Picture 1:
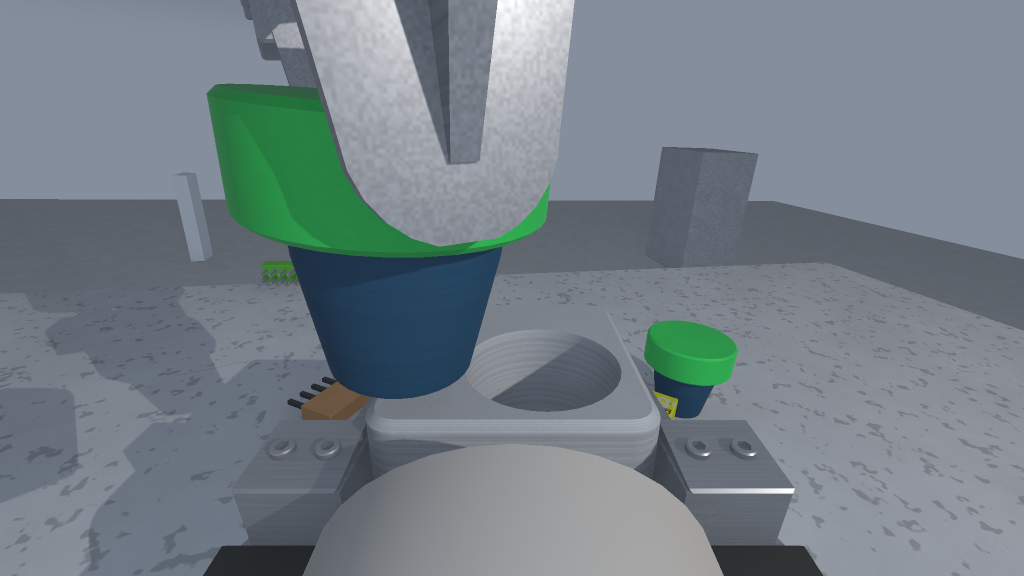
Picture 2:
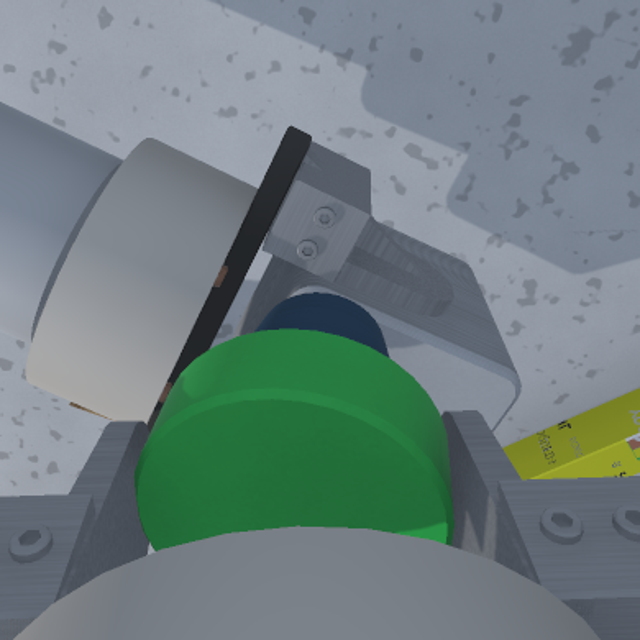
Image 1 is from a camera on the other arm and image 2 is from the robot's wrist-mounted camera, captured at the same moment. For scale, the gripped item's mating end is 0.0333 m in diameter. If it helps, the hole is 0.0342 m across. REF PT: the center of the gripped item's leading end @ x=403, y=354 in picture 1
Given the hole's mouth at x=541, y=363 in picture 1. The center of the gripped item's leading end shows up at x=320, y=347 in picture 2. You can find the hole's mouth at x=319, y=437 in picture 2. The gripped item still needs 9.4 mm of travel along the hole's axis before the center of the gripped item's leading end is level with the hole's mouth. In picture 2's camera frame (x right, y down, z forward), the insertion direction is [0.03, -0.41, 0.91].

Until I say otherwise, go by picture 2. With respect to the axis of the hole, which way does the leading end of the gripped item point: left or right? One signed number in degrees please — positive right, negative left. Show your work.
Leading end at x=320, y=347
30 mm back along its center line: x=301, y=455
If it were straight, that would be at x=320, y=448
The difference has a component of 18.9 px left
At about 6.26 px/mm, that's 18.9 / 6.26 = 3.0 mm
Its tail end leans asin(3.0 / 30) = 6° that way, so its leading end points right
Final answer: 6

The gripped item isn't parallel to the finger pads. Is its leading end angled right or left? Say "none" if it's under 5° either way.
Right

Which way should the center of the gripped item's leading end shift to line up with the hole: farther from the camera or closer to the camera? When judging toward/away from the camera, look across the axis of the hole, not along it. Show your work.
Picture 2: leading end at x=320, y=347, hole at x=319, y=437
Picture 1: leading end at x=403, y=354, hole at x=541, y=363
Let g be the gap along the axis, d the offset away from picture 2's camera, and s the offset to the right in picture 2
s ≈ 0.2 mm
In picture 2 it looks -17.2 mm out along the axis: 0.63 g + 0.78 d = -17.2
In picture 1 it looks -25.8 mm across the axis (right is positive): 0.87 d - 0.5 s = -25.8
Solving: g = 9.3 mm, d = -29.5 mm
Final answer: Farther
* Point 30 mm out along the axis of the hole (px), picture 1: x=545, y=230
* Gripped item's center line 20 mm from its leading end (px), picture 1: x=401, y=253
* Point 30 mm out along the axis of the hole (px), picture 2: x=317, y=541
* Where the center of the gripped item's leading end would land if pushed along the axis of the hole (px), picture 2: x=321, y=324
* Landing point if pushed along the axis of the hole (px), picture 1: x=407, y=397
